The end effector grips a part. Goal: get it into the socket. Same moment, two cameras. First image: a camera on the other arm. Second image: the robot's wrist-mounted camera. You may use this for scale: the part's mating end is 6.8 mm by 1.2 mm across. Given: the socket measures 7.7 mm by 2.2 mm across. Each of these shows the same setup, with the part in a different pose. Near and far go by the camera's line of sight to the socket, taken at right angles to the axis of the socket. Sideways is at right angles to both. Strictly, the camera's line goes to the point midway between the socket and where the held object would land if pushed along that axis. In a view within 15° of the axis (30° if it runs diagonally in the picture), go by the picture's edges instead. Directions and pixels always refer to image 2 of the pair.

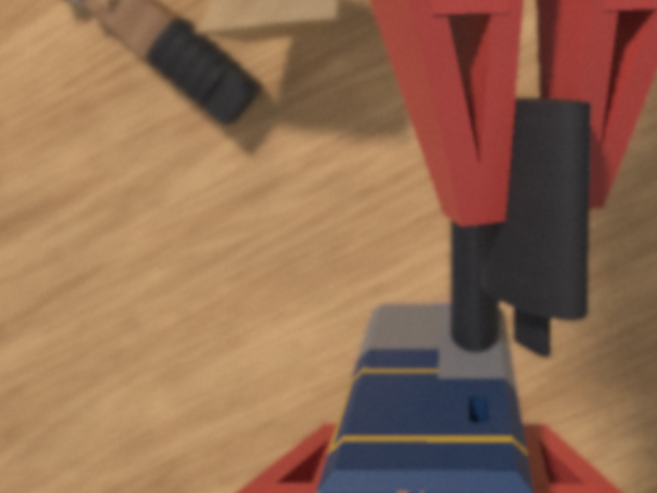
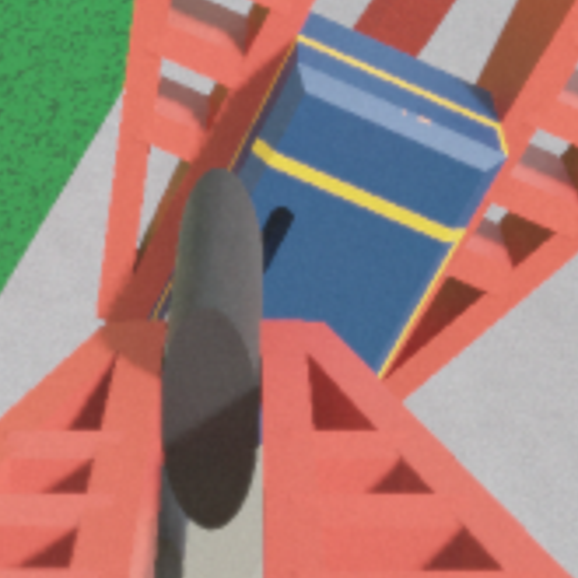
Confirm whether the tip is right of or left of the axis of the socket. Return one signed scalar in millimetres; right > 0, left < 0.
-4
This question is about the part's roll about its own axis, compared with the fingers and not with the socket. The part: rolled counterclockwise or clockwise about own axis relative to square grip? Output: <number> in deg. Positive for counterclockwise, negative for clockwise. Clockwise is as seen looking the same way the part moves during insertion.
0
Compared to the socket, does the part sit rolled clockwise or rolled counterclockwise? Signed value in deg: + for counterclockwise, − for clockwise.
25
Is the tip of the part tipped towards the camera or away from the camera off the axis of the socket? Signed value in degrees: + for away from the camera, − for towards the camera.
-2
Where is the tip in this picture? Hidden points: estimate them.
(222, 235)
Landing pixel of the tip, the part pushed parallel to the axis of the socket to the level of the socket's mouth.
(226, 191)

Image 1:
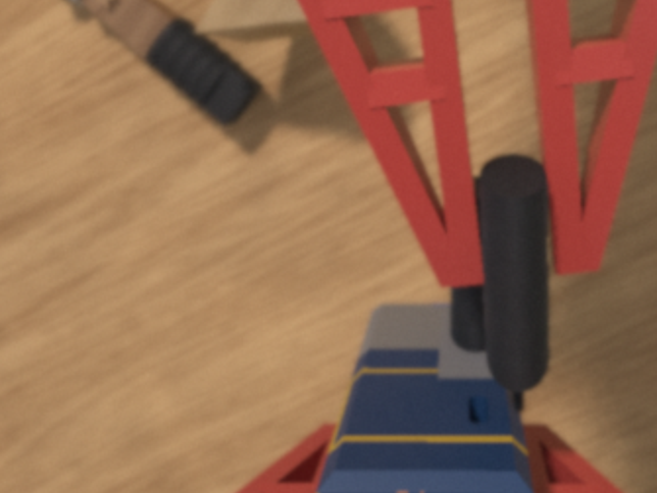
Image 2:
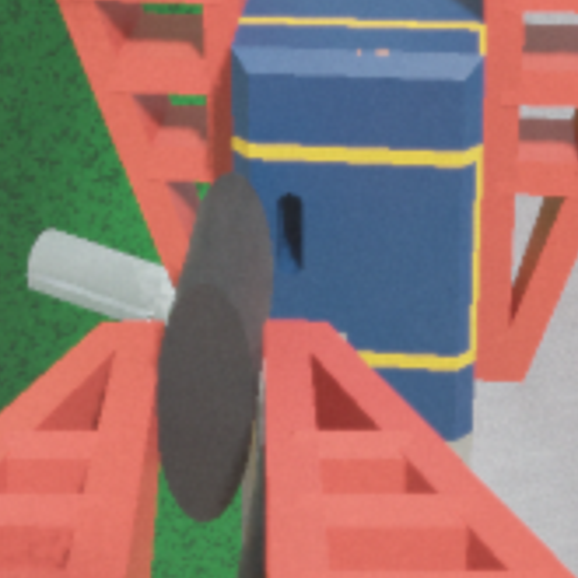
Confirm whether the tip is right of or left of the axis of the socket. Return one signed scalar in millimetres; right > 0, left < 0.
-4
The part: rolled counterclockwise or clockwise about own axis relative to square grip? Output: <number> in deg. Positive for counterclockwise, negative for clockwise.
-2
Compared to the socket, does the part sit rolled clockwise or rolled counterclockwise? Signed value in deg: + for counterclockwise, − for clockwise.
-2
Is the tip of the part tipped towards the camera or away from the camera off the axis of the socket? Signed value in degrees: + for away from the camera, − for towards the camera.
6
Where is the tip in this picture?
(235, 250)
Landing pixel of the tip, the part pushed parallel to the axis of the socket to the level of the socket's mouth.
(237, 245)

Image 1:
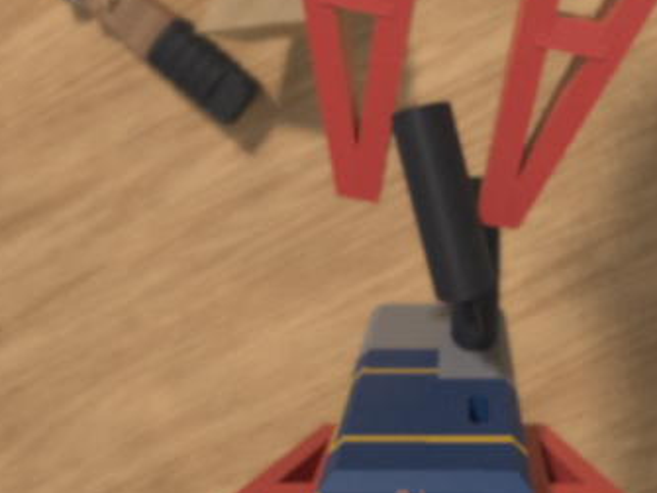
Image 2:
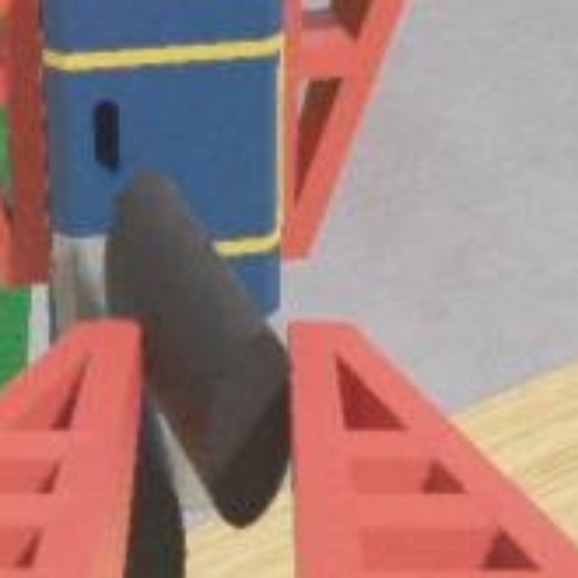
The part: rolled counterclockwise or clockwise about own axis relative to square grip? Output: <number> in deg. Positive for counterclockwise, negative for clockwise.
-3
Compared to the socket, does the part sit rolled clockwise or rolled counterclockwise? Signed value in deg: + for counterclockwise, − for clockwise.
0
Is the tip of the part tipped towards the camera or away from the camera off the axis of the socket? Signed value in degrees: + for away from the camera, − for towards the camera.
-10
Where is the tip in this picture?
(119, 223)
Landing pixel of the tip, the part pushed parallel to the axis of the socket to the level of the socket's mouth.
(109, 180)

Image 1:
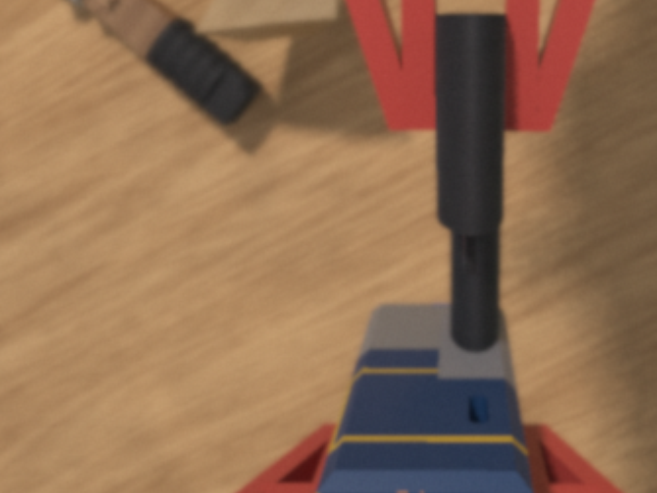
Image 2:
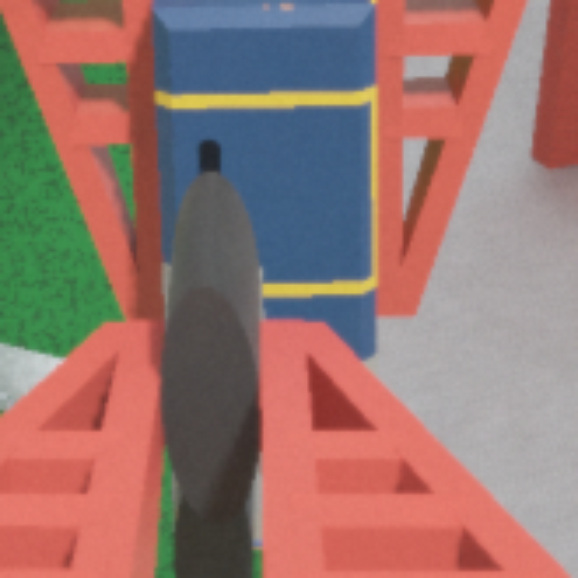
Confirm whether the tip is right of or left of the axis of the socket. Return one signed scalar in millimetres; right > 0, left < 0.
1
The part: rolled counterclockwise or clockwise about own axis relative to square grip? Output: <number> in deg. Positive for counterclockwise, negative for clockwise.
3
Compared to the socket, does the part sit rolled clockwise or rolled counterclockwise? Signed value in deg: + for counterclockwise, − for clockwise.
2
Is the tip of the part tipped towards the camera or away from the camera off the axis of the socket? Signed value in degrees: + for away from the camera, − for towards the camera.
0
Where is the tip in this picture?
(218, 248)
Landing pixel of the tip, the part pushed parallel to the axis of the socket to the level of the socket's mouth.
(221, 172)

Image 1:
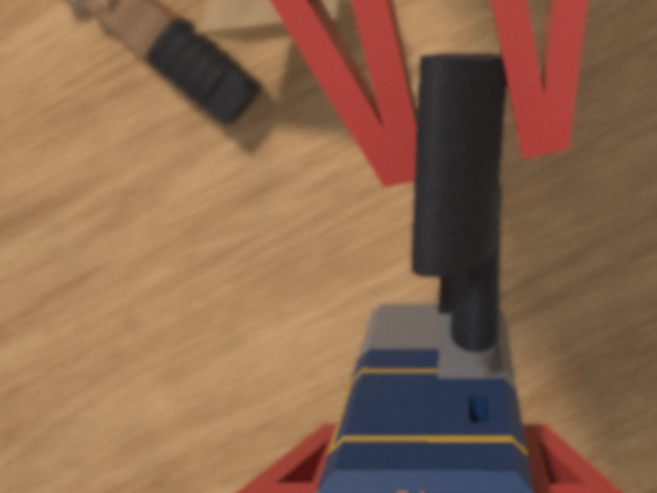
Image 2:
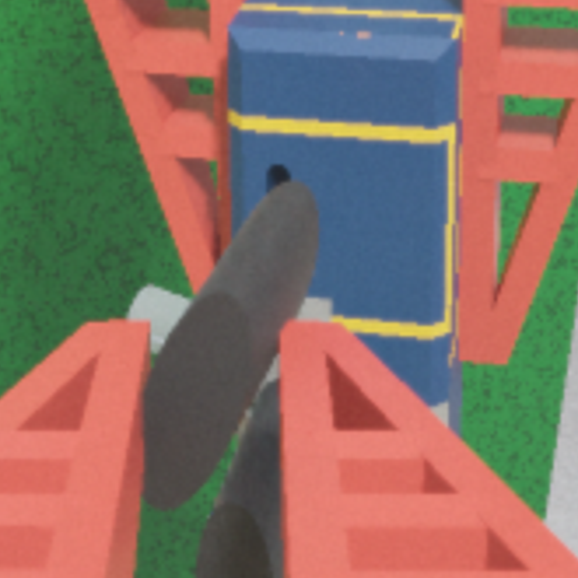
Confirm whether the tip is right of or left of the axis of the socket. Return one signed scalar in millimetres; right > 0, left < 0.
2
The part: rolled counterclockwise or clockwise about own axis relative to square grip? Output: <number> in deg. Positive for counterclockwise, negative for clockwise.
-18
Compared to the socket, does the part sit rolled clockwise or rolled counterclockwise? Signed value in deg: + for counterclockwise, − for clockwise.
-18
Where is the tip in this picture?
(283, 251)
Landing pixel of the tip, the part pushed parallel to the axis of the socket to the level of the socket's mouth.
(310, 191)

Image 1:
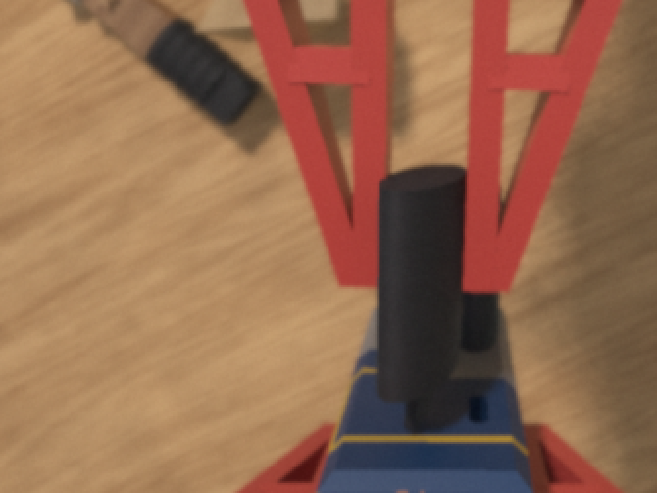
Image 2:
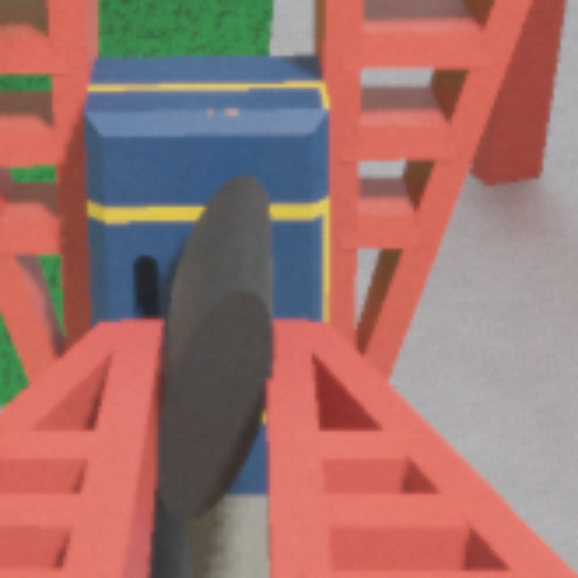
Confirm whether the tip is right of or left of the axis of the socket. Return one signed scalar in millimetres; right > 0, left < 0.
6
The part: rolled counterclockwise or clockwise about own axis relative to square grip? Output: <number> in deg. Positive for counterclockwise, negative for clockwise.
-16
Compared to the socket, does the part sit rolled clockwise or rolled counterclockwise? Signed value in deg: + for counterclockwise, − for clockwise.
-16
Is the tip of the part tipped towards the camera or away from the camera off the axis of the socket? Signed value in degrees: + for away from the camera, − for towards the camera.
0
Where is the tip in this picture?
(221, 248)
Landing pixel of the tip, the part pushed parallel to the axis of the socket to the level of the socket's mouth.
(220, 243)
